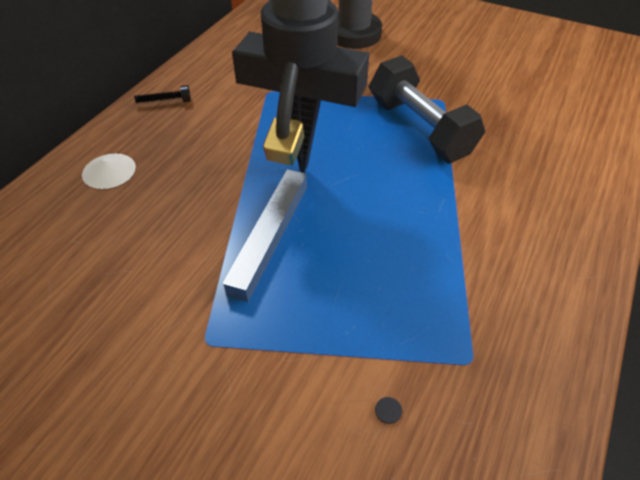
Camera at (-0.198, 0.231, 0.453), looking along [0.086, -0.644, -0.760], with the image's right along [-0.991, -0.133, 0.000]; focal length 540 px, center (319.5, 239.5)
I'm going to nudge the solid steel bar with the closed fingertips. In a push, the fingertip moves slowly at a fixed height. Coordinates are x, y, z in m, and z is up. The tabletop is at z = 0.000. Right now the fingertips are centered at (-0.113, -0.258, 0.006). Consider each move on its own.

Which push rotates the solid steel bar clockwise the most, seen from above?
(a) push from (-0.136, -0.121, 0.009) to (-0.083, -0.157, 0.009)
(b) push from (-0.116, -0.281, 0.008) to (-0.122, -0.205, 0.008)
(b)

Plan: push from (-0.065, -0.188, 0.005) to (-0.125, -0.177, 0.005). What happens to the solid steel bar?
It slides, and turns clockwise by about 30° (seen from above).

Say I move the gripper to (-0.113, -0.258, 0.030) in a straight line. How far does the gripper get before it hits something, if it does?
All the way

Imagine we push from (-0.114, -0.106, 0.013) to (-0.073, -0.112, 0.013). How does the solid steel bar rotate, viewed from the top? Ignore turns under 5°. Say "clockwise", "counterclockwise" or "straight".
clockwise

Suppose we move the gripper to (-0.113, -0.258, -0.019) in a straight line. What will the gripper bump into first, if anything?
The table

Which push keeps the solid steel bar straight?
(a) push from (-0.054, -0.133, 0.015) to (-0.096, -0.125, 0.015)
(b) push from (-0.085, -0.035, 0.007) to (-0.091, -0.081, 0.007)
(b)

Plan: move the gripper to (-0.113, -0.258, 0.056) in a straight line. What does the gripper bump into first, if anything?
Nothing

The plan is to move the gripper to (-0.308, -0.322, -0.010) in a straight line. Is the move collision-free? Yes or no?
No

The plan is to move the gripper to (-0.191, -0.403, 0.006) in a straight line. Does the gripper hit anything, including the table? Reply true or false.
true

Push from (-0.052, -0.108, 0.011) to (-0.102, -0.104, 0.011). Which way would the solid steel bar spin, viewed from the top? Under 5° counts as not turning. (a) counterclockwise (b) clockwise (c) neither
a

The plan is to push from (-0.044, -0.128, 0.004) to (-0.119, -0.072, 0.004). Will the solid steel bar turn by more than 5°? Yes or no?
Yes
